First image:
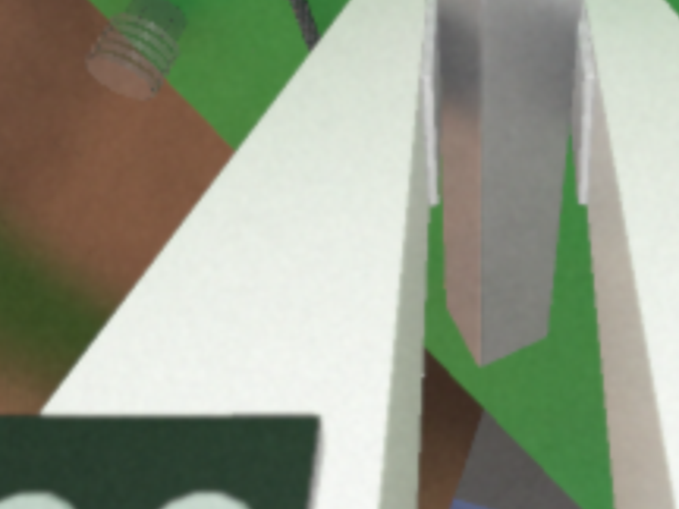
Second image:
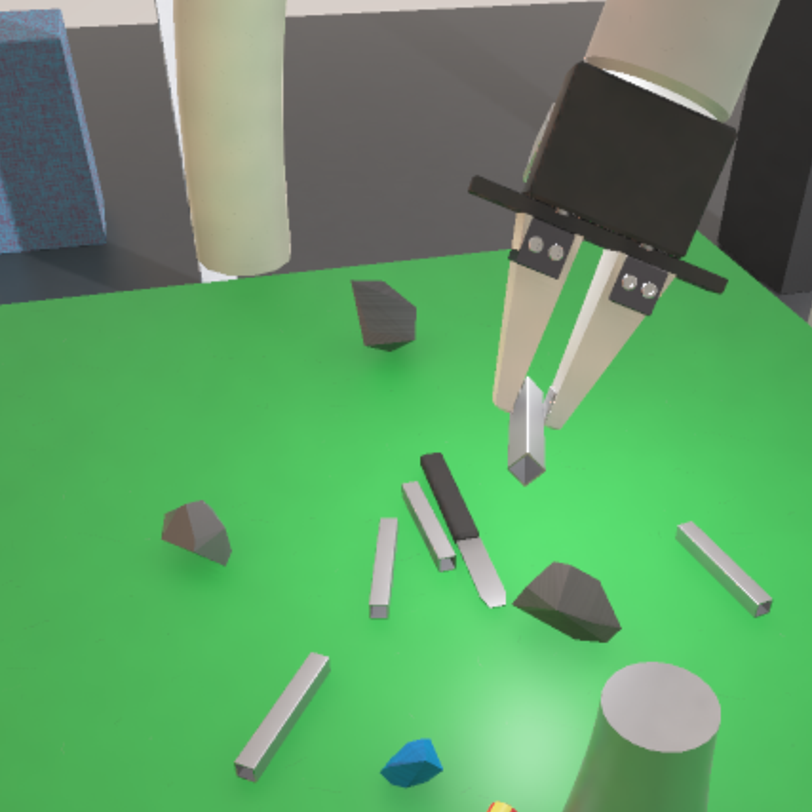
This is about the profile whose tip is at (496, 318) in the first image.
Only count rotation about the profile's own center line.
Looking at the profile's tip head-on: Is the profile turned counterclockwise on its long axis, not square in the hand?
No
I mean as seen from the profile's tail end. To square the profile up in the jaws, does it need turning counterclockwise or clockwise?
Clockwise
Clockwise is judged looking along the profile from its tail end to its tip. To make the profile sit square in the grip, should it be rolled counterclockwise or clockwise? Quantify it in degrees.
Clockwise, 26°
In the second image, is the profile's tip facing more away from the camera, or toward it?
Toward
